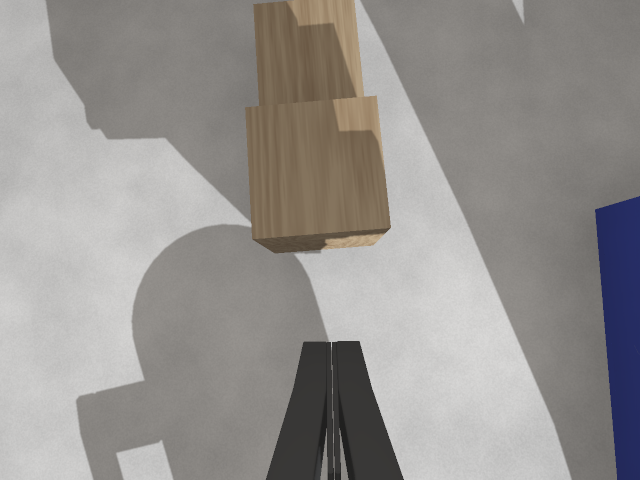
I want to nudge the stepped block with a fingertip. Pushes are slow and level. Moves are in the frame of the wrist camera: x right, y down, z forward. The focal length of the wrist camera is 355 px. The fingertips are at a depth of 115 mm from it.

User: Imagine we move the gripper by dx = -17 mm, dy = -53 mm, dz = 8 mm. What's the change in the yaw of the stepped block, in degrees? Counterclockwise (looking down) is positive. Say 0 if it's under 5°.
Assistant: -8

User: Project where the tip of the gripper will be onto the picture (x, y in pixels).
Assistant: (283, 197)

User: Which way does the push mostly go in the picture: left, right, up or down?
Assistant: up

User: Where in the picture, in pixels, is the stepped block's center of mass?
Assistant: (315, 143)

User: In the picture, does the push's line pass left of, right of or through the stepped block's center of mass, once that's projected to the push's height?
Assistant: Left of it

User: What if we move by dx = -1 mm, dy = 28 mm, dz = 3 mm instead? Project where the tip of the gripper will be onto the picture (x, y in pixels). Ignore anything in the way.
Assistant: (329, 439)
